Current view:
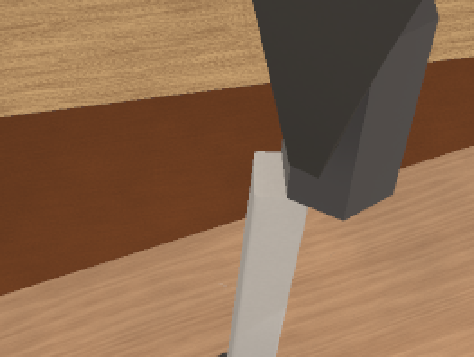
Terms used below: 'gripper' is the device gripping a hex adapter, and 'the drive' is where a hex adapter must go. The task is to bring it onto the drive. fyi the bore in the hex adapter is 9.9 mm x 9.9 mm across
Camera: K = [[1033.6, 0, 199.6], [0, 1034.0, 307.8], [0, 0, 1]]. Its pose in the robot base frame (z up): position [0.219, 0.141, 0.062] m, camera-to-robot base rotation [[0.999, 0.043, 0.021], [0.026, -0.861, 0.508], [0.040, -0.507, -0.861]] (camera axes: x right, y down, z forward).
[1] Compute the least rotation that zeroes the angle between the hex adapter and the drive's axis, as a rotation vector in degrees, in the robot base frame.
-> [1, 2, 0]
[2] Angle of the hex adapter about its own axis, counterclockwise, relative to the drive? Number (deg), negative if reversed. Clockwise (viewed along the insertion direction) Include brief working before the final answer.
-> Across its bottom, its midline runs from (283, 175) to (388, 171)
Matched to the drive, that would run from (283, 172) to (388, 174)
So it's rolled about 4° counterclockwise
Answer: 4
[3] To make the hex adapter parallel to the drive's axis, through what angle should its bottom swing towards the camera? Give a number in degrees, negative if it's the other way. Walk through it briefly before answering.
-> If it were straight, the hex adapter would be seen about 39° from end-on
It's seen about 40° from end-on
Its back end leans 40 - 39 = 1° away from the camera, so its bottom points towards the camera
Answer: -1
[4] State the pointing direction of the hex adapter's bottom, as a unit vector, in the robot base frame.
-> [0.04, -0.02, -1.00]
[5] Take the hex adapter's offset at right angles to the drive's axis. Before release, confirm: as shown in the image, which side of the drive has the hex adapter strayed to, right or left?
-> Right
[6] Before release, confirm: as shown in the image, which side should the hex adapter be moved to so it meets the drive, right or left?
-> Left
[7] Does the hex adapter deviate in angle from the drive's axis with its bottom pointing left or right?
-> Right
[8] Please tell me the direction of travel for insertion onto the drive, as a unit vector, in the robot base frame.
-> [0.00, 0.00, -1.00]
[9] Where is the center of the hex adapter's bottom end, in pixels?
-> (336, 173)
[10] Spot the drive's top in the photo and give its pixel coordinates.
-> (282, 174)
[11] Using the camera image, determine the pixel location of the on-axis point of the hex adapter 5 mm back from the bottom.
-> (339, 154)
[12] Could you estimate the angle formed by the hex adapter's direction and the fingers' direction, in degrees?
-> 3
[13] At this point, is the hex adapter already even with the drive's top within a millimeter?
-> Yes
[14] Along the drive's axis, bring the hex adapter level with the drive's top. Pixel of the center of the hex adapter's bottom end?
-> (335, 176)
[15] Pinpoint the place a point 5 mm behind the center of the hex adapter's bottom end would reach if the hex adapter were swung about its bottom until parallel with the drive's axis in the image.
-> (340, 154)
